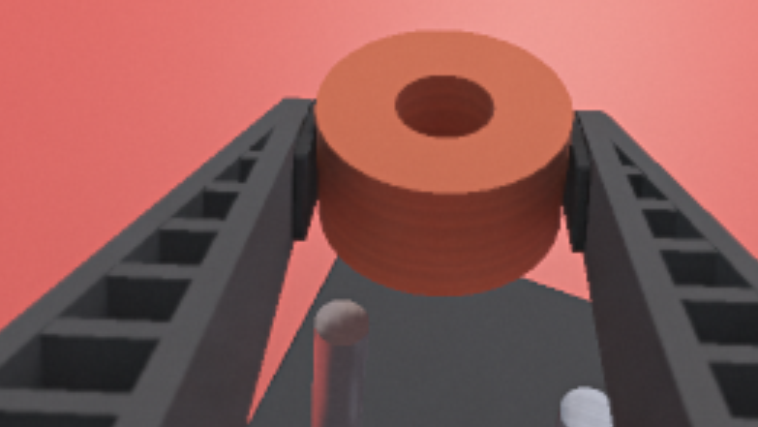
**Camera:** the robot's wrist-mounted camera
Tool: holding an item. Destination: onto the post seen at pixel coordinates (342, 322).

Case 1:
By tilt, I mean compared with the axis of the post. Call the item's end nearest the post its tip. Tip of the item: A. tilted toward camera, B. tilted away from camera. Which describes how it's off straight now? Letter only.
A
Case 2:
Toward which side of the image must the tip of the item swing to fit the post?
Left
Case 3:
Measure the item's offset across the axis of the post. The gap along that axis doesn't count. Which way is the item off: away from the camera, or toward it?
away
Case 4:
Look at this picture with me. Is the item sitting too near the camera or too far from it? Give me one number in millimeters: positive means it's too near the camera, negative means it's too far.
-7.1 mm
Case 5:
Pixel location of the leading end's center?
(440, 209)
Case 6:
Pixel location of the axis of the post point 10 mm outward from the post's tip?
(344, 278)
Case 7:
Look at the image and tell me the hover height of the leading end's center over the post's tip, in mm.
16.5 mm
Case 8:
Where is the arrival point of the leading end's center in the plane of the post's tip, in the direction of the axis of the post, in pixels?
(429, 285)
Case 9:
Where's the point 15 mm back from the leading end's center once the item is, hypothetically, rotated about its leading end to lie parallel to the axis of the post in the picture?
(450, 130)
